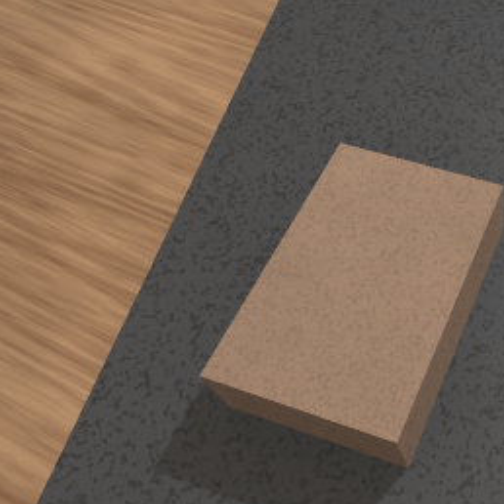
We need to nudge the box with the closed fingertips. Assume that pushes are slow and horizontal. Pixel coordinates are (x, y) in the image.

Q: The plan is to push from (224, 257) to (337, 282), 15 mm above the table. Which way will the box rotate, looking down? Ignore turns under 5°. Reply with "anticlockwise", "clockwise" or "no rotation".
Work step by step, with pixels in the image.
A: In the image, it goes mostly right.
The center of mass is at (371, 291).
The push's line passes through the center of mass.
Pushing right, through the center of mass, slides it with almost no turn.
Answer: no rotation
